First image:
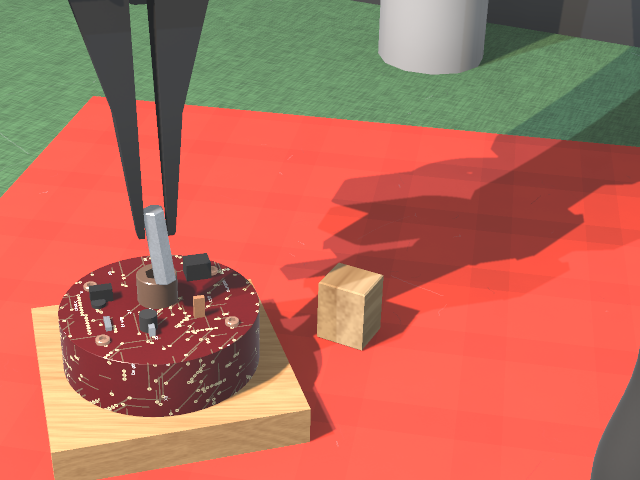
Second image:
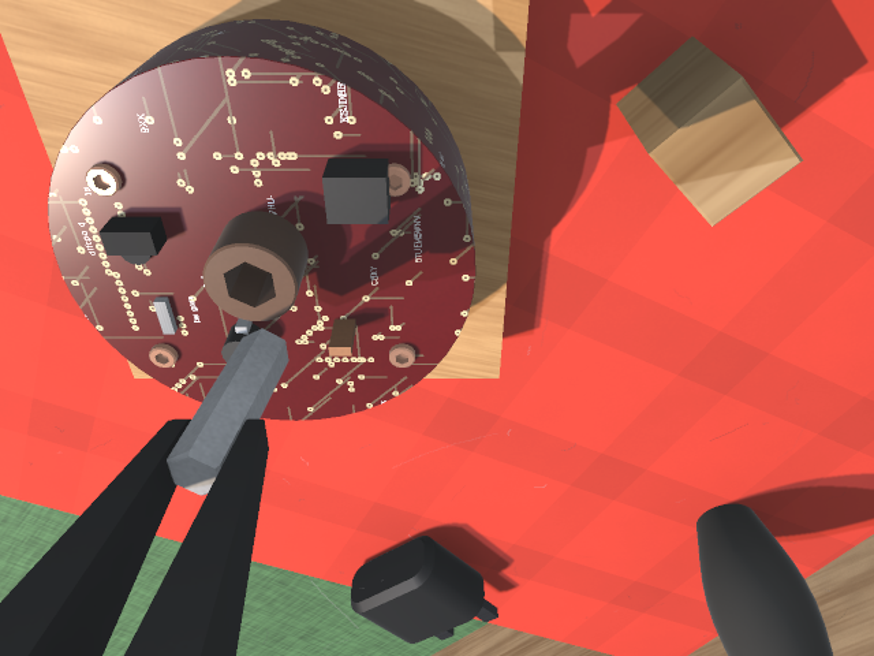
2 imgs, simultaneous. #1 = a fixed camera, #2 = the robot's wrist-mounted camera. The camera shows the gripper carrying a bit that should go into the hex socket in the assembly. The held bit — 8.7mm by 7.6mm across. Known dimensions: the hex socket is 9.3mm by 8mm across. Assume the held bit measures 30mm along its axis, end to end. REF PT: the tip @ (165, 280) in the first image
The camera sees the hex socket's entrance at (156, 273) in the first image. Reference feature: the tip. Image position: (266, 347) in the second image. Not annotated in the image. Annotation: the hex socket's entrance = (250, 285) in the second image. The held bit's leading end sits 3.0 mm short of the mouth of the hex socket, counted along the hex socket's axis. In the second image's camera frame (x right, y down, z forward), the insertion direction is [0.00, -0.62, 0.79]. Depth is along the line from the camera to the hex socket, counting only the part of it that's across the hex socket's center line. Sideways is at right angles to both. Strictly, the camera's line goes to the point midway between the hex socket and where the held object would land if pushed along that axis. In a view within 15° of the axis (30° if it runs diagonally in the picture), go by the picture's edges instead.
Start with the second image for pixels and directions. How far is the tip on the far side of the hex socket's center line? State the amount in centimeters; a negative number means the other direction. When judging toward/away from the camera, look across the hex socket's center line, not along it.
0.92
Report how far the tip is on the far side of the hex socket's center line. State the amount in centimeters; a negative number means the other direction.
0.92
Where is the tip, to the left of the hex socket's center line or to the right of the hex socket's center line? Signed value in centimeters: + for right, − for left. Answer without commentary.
0.61
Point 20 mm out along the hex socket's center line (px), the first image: (154, 228)
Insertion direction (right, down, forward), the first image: [-0.03, 0.87, 0.50]
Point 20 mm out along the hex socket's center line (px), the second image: (218, 362)
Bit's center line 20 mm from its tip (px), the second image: (223, 425)
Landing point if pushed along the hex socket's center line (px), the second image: (270, 336)
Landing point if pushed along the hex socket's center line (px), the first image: (165, 287)
